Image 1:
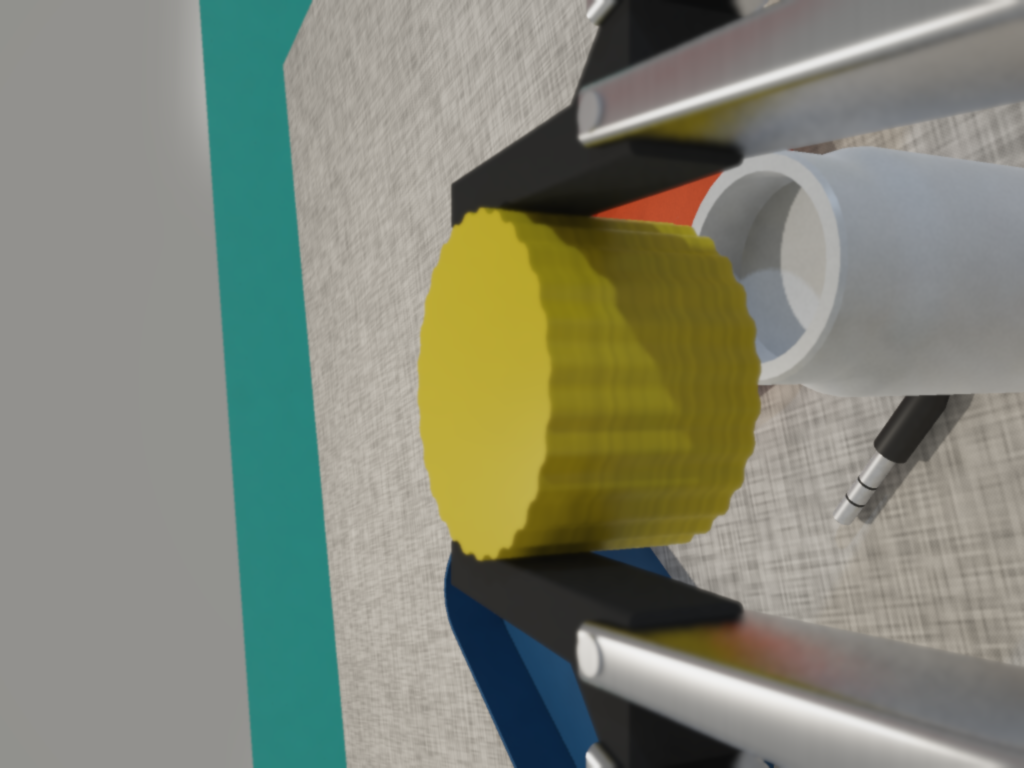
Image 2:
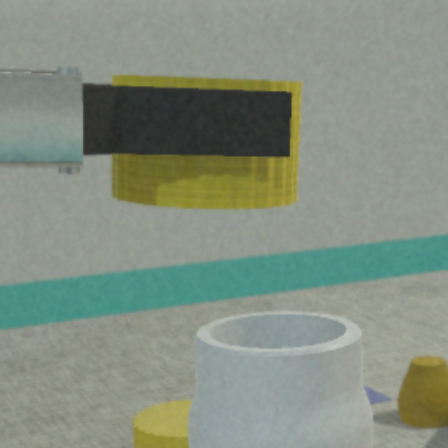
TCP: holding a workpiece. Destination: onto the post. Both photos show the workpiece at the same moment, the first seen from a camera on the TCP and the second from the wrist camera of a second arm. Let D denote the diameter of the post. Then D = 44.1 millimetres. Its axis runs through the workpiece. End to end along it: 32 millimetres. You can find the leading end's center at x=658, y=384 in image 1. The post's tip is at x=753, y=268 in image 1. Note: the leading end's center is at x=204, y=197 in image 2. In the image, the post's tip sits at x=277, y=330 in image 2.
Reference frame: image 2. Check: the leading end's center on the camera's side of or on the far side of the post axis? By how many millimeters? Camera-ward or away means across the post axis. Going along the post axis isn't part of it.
far side, 19 mm
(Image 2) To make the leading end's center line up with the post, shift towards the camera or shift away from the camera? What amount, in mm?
towards, 19 mm
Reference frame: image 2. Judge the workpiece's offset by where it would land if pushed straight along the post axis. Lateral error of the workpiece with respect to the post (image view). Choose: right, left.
Left
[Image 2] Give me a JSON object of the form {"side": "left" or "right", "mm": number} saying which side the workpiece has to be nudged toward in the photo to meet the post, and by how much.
{"side": "right", "mm": 18}
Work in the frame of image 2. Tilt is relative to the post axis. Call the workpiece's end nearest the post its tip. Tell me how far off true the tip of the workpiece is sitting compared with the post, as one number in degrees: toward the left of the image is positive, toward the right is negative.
4°
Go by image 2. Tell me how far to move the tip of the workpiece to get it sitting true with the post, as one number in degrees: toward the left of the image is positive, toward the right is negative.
-4°
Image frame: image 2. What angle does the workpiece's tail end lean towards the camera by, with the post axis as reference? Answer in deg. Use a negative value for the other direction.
0
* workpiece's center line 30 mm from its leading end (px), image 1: x=484, y=384
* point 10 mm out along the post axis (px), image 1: x=712, y=266
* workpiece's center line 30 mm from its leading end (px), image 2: x=207, y=84
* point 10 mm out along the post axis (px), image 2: x=276, y=292
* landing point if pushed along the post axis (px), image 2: x=210, y=316
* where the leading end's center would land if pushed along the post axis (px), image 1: x=814, y=381
